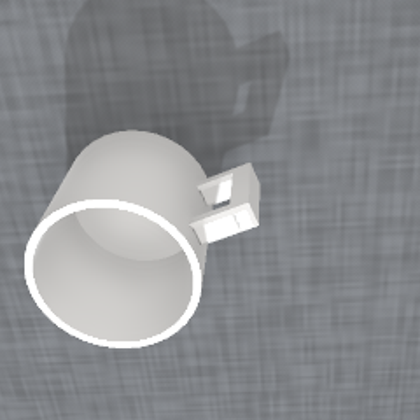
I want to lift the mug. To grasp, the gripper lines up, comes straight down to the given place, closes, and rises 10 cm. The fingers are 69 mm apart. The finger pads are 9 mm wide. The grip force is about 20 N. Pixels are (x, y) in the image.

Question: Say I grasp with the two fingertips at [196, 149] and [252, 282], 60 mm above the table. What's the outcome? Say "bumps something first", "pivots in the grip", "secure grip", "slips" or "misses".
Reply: secure grip
